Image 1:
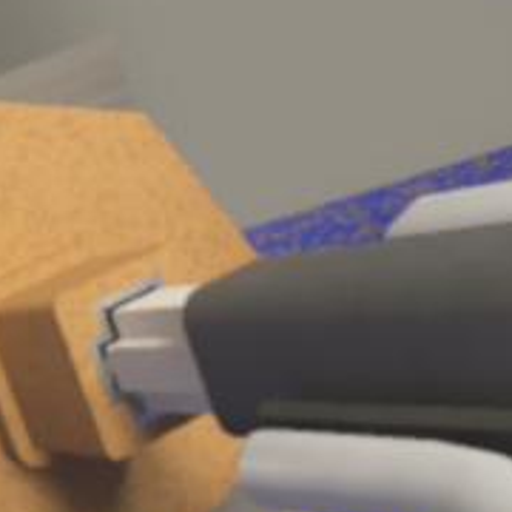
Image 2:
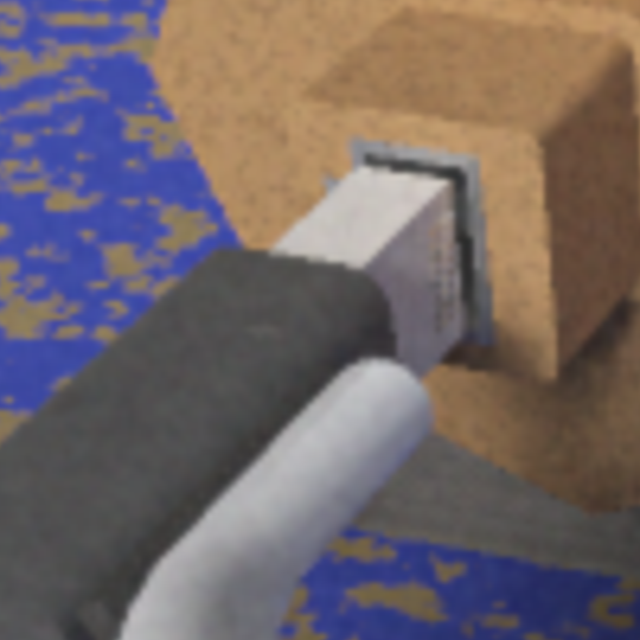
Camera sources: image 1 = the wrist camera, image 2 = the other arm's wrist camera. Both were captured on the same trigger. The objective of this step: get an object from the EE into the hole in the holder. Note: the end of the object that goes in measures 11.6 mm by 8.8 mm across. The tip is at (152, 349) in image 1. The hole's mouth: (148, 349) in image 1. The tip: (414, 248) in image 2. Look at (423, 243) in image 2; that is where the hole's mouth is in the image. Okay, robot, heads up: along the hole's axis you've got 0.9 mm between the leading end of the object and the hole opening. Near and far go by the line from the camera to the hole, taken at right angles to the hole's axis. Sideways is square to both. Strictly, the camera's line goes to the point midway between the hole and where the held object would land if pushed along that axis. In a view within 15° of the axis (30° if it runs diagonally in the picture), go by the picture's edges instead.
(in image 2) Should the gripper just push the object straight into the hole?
Yes. It's lined up and straight, so guide it straight in.
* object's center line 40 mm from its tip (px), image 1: (480, 341)
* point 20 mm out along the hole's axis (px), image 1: (281, 343)
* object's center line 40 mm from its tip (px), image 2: (98, 570)
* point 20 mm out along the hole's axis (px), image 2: (281, 387)
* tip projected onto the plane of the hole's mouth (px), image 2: (420, 242)
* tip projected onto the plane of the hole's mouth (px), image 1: (146, 350)
